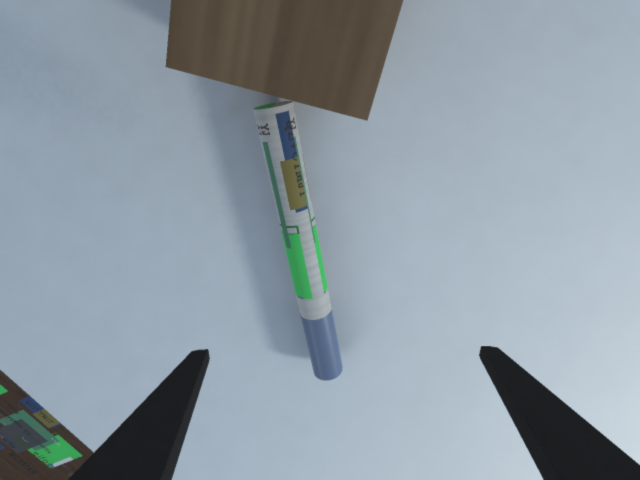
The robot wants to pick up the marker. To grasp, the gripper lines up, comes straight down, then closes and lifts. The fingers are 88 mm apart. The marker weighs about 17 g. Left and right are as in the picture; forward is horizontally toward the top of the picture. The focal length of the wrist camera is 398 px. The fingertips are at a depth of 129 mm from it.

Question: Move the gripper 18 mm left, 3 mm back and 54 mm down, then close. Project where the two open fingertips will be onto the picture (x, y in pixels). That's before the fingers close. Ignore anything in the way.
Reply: (197, 275) and (393, 273)

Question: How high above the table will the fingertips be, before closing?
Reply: 19 mm

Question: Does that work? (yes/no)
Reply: no

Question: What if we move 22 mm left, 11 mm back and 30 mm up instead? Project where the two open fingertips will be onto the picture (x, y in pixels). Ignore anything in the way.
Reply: (102, 465) and (432, 460)

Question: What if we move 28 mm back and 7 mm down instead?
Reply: (222, 400) and (459, 397)

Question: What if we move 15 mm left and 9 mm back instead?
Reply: (166, 376) and (430, 372)

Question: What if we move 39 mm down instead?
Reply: (231, 288) and (444, 286)

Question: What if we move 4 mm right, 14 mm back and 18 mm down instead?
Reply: (233, 349) and (465, 347)

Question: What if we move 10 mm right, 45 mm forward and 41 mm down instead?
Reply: (246, 180) and (485, 179)

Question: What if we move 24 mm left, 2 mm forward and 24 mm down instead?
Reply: (159, 306) and (394, 304)

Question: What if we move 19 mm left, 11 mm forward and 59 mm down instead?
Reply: (193, 244) and (391, 242)
